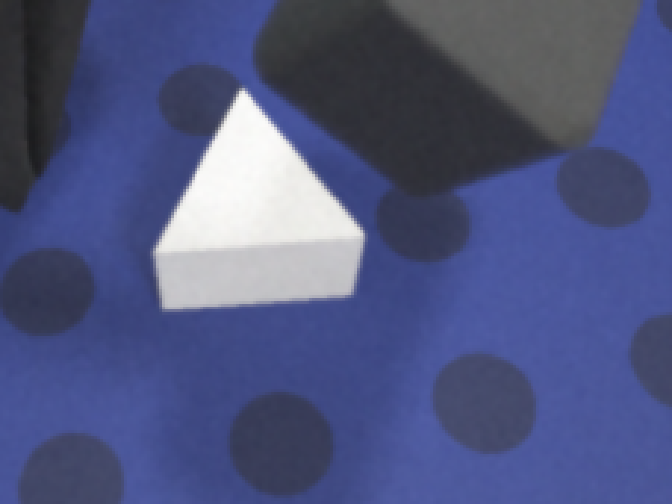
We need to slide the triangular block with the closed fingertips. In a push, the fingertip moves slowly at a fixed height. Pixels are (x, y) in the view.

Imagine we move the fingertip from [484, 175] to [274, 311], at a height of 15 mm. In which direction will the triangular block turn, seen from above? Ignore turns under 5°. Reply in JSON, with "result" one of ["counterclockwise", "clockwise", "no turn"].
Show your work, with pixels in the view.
In the view, it goes mostly left.
The center of mass is at [252, 222]. Projected to the push's height, it's at [252, 214].
The push's line passes below the center of mass.
Pushing left, below the center of mass, turns it clockwise.
Answer: {"result": "clockwise"}
